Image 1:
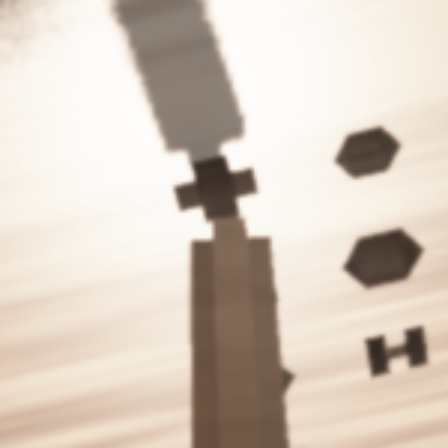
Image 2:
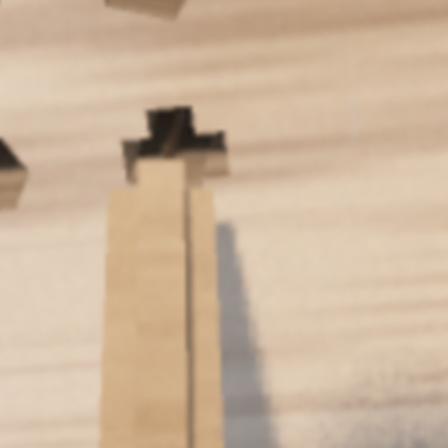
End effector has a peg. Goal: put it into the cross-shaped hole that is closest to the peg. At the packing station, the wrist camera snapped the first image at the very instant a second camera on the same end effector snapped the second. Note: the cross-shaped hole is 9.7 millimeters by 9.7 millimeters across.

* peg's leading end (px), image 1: (230, 252)
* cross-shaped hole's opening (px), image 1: (216, 189)
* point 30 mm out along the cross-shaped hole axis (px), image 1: (257, 377)
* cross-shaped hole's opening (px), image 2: (175, 158)
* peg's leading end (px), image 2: (161, 207)
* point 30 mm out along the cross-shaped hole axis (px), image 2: (133, 308)
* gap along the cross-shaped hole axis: 10.8 mm
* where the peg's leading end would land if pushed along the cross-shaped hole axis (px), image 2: (174, 158)
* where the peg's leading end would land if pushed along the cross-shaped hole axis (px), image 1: (216, 189)

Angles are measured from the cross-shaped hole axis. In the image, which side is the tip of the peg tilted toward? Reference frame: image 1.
Right

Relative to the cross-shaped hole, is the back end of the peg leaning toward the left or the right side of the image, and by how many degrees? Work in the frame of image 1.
Toward the left side, 5 degrees

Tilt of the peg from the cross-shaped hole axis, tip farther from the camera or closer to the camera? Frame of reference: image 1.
farther

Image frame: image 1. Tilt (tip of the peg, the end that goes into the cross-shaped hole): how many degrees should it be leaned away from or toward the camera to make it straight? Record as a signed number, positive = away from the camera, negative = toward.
-11°

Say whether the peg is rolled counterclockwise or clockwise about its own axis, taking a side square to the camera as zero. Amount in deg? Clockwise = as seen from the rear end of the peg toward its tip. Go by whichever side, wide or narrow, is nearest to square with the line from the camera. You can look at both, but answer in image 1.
0 degrees

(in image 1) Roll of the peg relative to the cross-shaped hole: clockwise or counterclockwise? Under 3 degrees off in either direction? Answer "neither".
clockwise

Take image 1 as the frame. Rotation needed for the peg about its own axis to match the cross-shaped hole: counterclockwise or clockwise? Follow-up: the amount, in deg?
counterclockwise, 9 degrees

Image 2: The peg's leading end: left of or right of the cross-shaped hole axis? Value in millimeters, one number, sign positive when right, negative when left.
-0.1

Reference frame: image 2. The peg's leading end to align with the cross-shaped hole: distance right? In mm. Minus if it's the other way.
+0.1
